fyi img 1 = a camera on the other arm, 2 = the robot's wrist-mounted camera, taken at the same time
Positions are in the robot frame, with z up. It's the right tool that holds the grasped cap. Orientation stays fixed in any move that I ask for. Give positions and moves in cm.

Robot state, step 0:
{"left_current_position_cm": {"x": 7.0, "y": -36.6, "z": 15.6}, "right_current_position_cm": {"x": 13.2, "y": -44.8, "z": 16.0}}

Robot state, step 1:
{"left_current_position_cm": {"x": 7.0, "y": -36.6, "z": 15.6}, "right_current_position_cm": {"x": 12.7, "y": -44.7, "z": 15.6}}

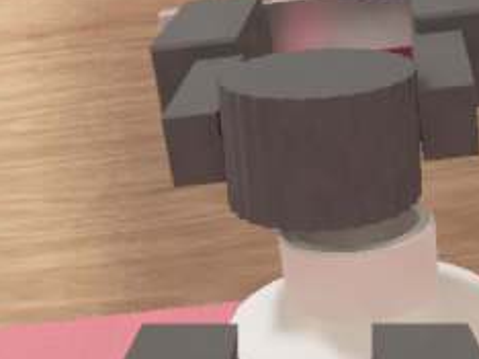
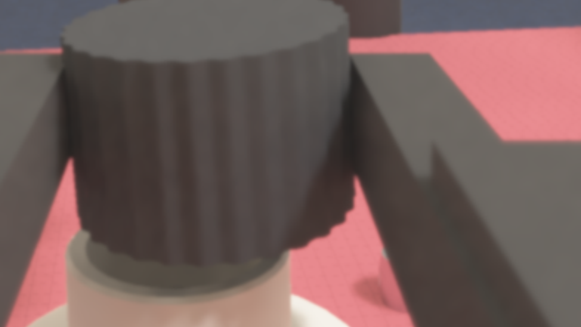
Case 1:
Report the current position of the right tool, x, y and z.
{"x": 12.7, "y": -44.7, "z": 15.6}
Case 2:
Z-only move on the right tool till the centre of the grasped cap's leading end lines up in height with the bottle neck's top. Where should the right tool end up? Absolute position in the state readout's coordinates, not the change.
{"x": 12.7, "y": -44.7, "z": 14.9}
